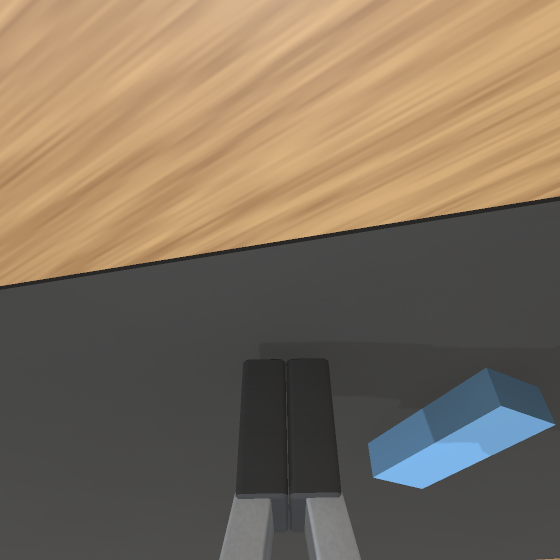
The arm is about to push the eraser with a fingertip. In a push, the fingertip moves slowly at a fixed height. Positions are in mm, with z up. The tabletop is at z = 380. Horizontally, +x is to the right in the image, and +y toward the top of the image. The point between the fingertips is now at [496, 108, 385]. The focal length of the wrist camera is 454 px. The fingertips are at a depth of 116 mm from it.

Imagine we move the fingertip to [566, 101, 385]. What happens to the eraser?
It slides, and turns clockwise by about 45° (seen from above).
